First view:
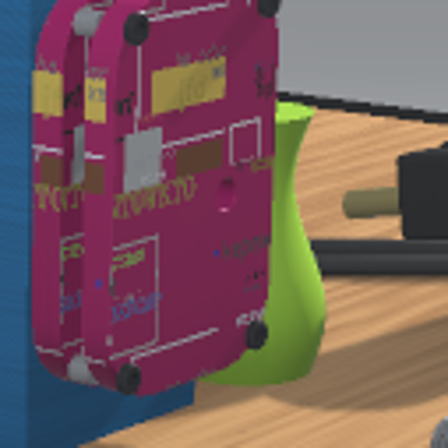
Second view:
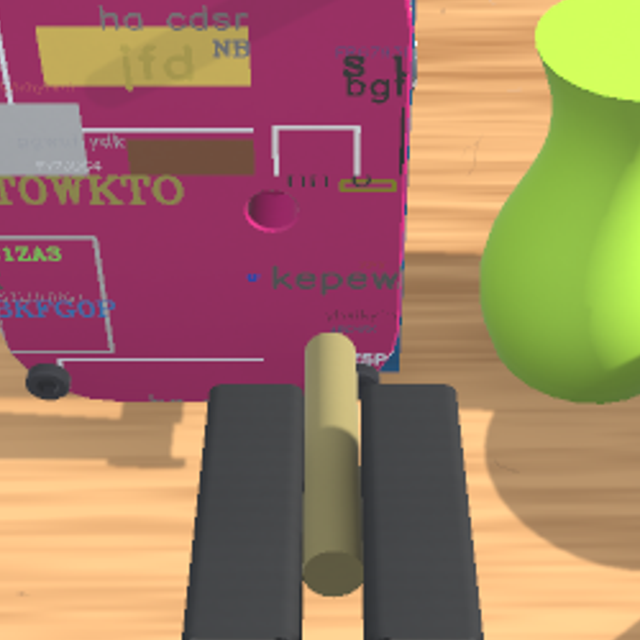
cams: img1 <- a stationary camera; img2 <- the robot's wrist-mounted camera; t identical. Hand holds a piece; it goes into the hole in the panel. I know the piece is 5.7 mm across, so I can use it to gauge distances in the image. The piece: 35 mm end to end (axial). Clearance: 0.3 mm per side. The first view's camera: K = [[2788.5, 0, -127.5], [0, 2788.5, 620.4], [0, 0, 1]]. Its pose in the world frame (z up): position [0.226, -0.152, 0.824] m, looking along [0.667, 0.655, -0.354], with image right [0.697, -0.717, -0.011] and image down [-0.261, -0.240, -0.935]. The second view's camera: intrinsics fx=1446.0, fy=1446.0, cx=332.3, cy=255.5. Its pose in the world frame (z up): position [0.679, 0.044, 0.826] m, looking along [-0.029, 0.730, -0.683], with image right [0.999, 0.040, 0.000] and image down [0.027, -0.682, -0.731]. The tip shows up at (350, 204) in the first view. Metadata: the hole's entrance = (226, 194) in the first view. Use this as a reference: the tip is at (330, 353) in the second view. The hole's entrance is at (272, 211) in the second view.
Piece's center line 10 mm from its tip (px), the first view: (394, 201)
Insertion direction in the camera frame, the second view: [0.00, -0.68, 0.73]
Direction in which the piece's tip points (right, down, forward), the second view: [-0.01, -0.52, 0.85]
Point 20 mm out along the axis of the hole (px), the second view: (267, 326)
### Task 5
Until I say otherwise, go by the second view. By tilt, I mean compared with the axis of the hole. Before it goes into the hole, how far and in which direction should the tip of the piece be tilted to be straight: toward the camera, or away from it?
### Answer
12° toward the camera
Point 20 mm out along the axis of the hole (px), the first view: (311, 207)
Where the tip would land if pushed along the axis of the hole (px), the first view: (247, 188)
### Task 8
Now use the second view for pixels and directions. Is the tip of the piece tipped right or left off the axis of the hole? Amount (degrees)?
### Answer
0 degrees
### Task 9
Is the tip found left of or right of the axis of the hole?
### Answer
Right
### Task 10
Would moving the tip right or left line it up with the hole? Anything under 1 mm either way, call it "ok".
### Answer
Left
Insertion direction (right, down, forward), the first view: [-0.74, -0.23, 0.63]
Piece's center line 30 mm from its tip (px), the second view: (333, 535)
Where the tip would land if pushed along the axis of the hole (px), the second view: (330, 211)
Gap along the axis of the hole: 24.1 mm
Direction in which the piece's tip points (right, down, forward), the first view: [-0.73, -0.03, 0.68]
